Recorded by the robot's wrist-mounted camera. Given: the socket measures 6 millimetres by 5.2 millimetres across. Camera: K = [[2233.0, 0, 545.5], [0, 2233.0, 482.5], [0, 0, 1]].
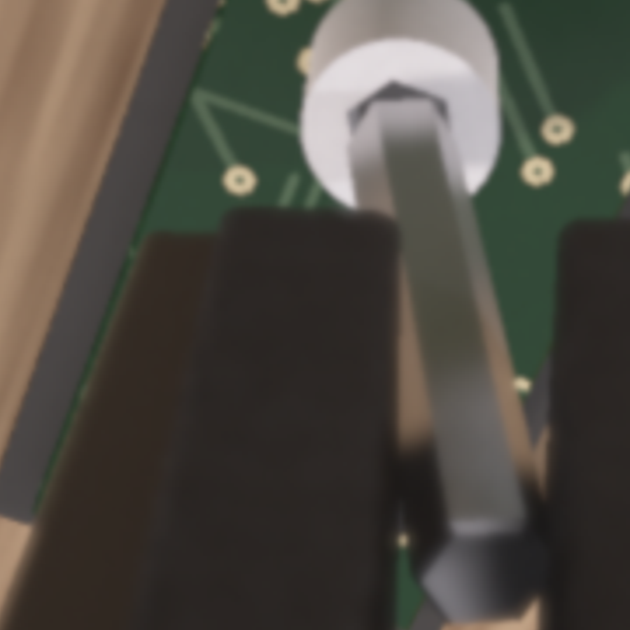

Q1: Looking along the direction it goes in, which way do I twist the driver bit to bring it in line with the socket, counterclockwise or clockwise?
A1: Twist it 21° clockwise.
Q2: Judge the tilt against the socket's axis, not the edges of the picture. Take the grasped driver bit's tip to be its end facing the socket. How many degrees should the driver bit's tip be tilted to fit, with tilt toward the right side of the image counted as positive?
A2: 6°
